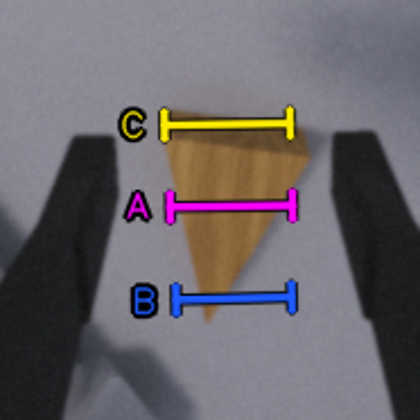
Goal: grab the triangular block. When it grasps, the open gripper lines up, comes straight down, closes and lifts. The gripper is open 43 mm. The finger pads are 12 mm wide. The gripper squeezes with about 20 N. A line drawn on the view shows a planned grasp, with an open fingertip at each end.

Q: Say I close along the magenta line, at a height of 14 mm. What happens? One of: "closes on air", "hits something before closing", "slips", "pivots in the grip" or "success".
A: success
